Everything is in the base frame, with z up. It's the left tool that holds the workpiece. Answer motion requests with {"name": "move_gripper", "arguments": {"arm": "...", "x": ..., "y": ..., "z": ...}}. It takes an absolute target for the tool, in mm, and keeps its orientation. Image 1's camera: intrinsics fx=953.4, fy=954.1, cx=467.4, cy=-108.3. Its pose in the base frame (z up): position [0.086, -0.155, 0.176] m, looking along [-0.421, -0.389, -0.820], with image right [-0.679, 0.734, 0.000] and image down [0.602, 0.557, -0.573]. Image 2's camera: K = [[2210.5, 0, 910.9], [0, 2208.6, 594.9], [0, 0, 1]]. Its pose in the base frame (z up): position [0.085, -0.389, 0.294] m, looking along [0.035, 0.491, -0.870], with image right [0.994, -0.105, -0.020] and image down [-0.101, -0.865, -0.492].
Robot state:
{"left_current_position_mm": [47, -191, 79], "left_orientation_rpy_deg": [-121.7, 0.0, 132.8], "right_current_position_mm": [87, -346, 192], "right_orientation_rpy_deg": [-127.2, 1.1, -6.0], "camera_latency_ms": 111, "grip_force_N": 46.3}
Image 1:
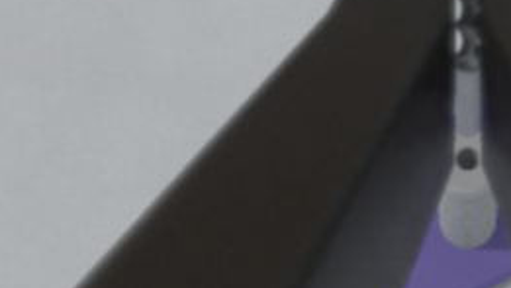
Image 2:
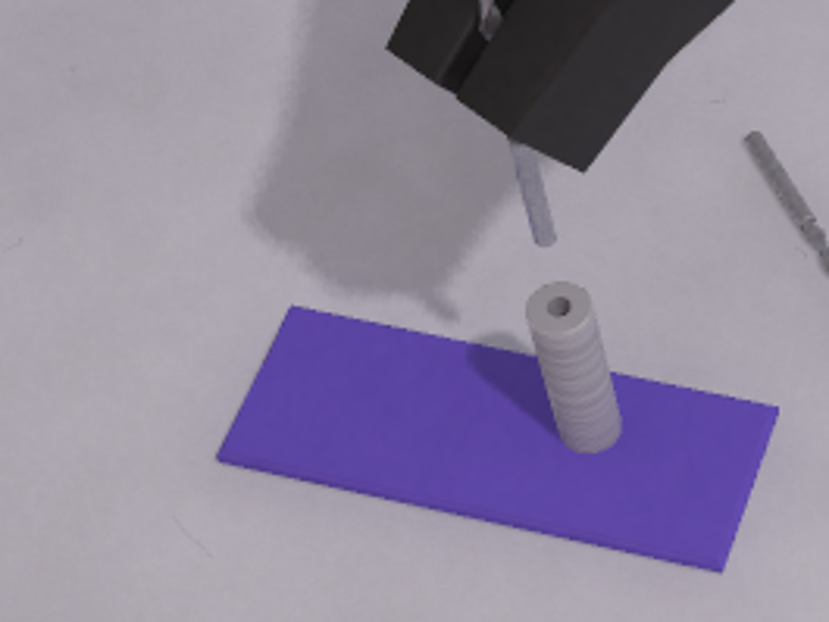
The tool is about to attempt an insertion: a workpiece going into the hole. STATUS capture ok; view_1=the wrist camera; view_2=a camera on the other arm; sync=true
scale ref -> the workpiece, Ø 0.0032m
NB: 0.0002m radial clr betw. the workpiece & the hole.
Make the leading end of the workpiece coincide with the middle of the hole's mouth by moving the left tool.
{"name": "move_gripper", "arguments": {"arm": "left", "x": 47, "y": -192, "z": 64}}
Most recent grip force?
46.3 N
